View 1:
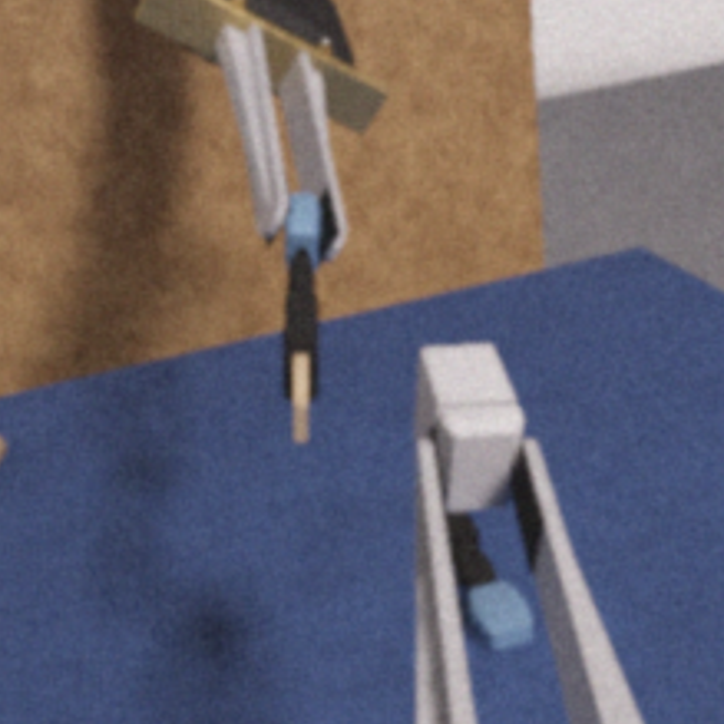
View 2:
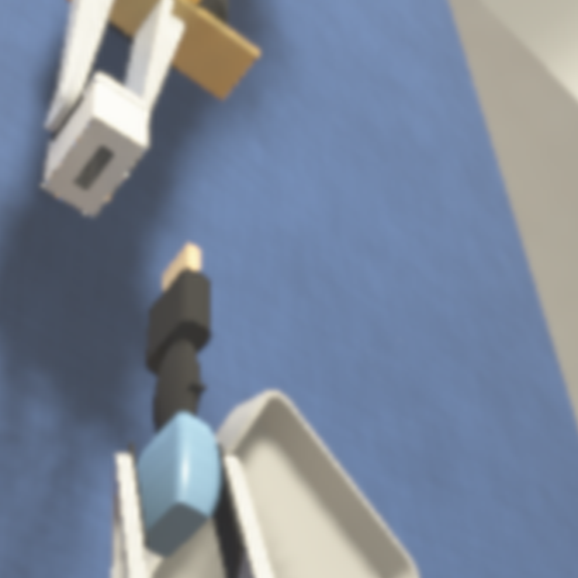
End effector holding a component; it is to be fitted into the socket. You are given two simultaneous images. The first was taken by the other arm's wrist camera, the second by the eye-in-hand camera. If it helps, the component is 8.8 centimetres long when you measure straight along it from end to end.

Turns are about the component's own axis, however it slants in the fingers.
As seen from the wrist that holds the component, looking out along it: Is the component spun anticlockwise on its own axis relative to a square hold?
no
